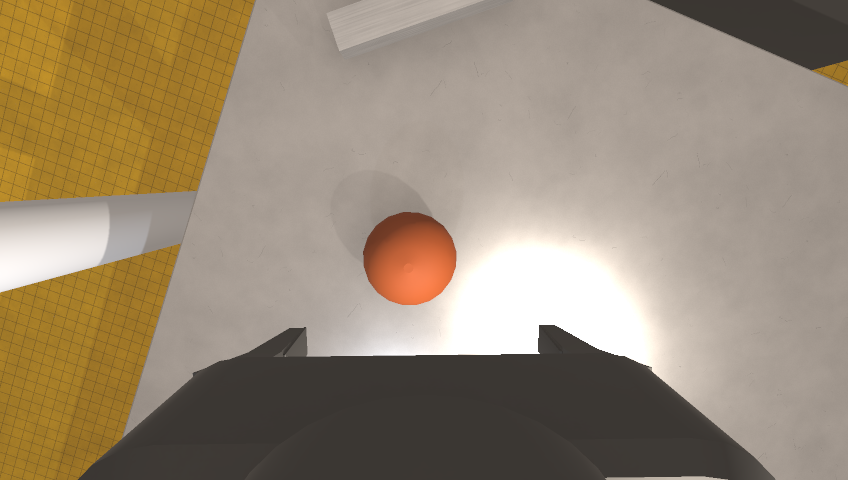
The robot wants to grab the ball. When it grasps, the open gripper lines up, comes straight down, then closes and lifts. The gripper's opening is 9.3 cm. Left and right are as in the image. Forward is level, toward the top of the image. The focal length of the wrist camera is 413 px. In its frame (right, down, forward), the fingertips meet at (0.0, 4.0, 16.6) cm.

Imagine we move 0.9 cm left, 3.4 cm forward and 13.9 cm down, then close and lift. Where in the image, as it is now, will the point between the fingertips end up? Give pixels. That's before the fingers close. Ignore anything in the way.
(409, 220)

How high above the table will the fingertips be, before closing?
6.2 cm

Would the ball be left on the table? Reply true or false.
true

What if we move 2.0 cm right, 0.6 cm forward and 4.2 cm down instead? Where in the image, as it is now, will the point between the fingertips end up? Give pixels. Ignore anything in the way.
(462, 296)

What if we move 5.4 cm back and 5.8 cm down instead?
(422, 390)

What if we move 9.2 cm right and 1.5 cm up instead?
(672, 353)

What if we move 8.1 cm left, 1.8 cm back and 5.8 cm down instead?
(273, 330)

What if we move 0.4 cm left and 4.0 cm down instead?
(415, 308)

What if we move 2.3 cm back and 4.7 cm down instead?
(421, 346)

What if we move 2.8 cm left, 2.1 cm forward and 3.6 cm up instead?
(333, 318)

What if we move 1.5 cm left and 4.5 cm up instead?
(374, 397)
